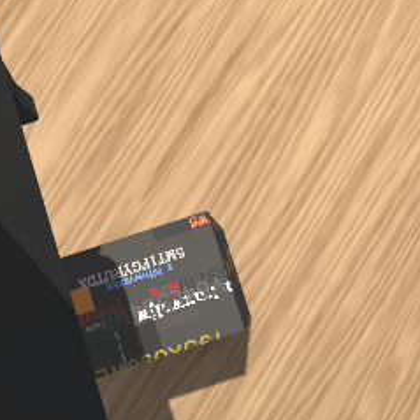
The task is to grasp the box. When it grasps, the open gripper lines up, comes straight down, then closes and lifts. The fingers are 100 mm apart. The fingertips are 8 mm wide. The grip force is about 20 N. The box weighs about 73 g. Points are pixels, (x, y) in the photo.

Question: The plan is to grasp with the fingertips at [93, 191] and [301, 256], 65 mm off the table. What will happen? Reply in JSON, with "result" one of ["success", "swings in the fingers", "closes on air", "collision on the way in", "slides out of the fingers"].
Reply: {"result": "slides out of the fingers"}
